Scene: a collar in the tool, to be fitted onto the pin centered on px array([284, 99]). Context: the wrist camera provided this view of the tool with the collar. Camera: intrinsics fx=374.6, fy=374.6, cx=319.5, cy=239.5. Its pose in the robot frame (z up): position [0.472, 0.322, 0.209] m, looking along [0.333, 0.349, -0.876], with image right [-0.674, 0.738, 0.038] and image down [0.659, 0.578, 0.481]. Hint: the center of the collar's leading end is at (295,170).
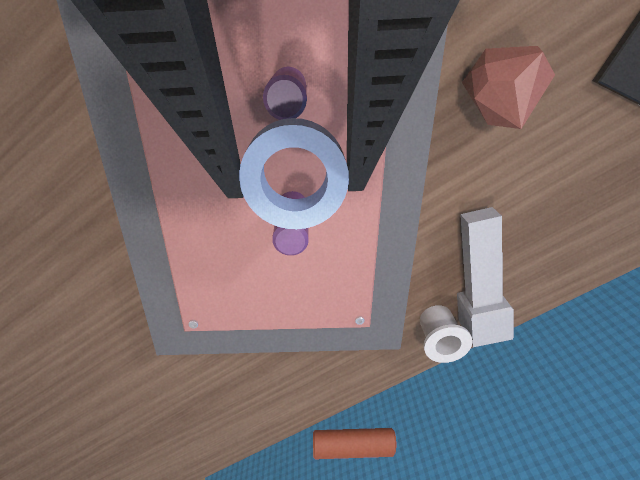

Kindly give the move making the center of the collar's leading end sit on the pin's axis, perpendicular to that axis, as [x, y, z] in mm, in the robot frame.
[-11.9, -14.0, 0.0]

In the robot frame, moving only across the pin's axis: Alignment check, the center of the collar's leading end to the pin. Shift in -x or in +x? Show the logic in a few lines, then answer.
Move right ≈ -2.3 mm, along [-0.67, 0.74, 0.00]
Move down in the image ≈ -18.2 mm, along [0.74, 0.67, 0.00]
x: -2.3 × -0.67 + -18.2 × 0.74 = -11.9 mm
So: -x

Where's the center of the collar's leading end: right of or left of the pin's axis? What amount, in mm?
Right, 2.3 mm

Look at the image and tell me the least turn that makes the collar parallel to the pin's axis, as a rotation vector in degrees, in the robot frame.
[0, 0, 0]

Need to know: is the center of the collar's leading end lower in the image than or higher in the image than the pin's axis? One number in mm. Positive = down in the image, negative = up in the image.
18.2

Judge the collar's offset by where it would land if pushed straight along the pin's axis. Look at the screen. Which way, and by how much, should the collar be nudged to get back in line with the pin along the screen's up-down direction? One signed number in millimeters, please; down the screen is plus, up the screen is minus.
-18.2 mm

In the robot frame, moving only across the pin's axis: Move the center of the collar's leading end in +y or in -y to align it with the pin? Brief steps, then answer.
Move right ≈ -2.3 mm, along [-0.67, 0.74, 0.00]
Move down in the image ≈ -18.2 mm, along [0.74, 0.67, 0.00]
y: -2.3 × 0.74 + -18.2 × 0.67 = -13.9 mm
So: -y
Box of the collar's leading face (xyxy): [244, 118, 345, 215]
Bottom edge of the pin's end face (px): (285,117)
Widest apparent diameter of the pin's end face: 38 px
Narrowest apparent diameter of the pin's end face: 35 px
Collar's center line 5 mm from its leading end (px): (294,175)

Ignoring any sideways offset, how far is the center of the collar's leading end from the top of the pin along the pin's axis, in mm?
Unclear when looking along the axis: about 0 to 10 mm. A side view would help.
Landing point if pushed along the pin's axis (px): (295,164)
